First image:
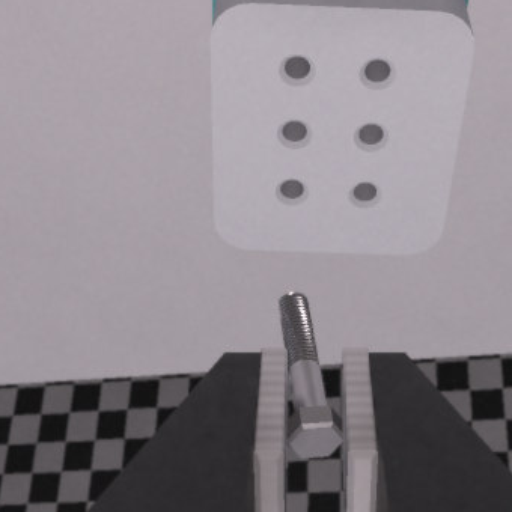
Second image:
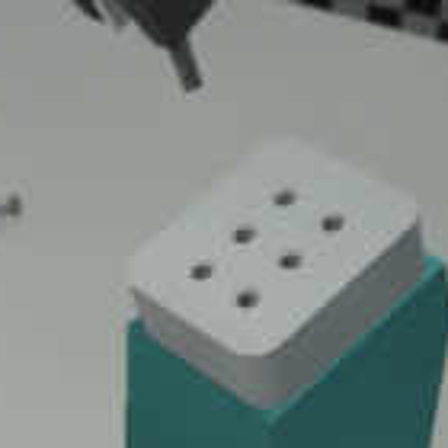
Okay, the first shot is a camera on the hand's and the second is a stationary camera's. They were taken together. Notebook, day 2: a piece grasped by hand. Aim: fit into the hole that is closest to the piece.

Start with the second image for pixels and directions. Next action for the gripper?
Swing the piece's back end 3.1° right and 7.0° to the near side, pivoting on its tip. Move the piece 0.07 cm left. Then push it straight in.
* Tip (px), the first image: (292, 301)
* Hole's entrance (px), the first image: (297, 70)
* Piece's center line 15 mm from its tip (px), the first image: (312, 421)
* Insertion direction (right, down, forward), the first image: [0.00, -0.66, 0.75]
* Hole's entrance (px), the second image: (246, 297)
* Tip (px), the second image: (192, 86)
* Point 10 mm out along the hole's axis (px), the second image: (234, 253)
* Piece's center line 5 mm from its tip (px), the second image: (181, 55)
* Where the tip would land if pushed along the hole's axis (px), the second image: (250, 293)
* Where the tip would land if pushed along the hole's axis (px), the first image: (297, 76)
